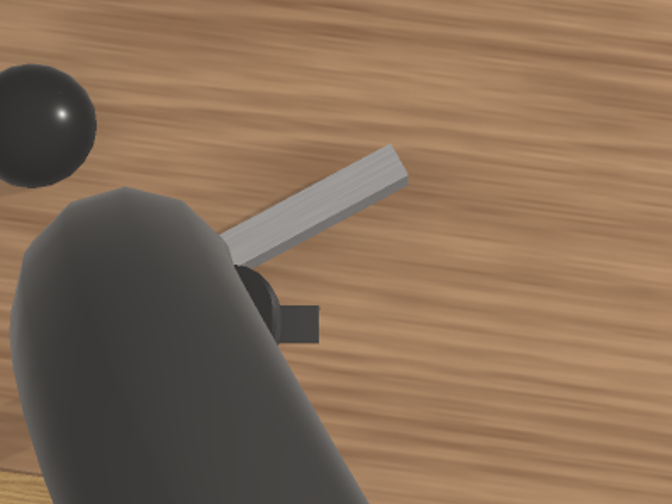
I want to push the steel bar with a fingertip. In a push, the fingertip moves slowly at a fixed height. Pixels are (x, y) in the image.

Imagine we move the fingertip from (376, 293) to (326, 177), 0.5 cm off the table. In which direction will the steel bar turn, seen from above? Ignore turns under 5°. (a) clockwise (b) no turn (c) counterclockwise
c
